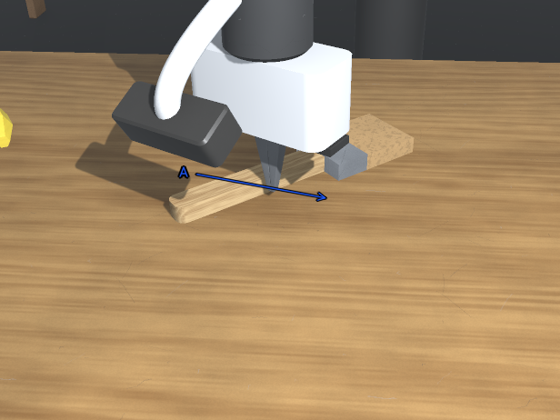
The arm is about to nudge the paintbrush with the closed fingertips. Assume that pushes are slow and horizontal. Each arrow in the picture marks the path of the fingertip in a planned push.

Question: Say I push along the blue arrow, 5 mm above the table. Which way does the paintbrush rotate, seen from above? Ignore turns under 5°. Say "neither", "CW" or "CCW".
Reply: CCW

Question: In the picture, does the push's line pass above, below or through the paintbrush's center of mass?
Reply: Below it

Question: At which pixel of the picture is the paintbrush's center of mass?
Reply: [315, 159]

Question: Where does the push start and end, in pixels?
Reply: From [196, 174] to [325, 197]
